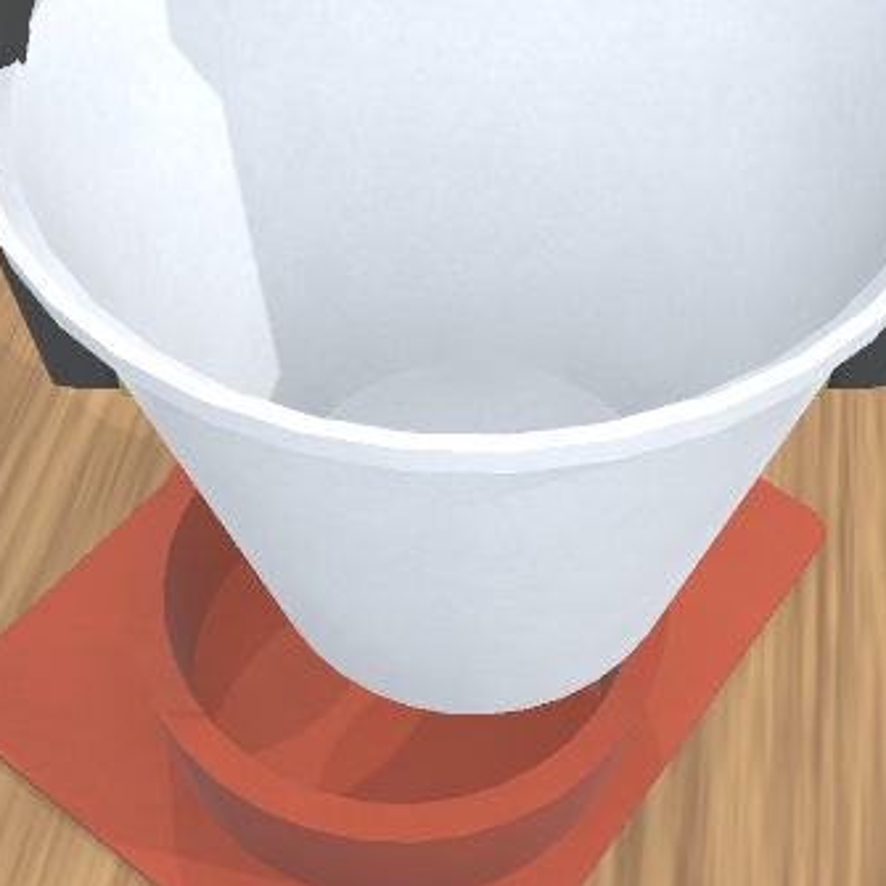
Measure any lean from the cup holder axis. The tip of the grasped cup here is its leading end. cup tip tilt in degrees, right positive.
3.8

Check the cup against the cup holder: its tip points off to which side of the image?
Right

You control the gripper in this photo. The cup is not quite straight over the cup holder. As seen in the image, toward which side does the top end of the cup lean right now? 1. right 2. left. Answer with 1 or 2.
2

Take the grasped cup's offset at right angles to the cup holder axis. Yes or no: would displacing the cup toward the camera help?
Yes

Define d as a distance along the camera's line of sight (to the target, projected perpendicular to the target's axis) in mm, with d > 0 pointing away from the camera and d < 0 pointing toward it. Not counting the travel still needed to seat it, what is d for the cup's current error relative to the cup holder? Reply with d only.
1

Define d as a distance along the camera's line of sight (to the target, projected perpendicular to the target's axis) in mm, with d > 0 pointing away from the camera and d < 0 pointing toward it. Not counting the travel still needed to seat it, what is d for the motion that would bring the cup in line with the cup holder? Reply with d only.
-1

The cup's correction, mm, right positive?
-8 mm

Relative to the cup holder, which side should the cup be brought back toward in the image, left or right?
Left

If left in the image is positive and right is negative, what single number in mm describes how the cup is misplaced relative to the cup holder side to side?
-8 mm
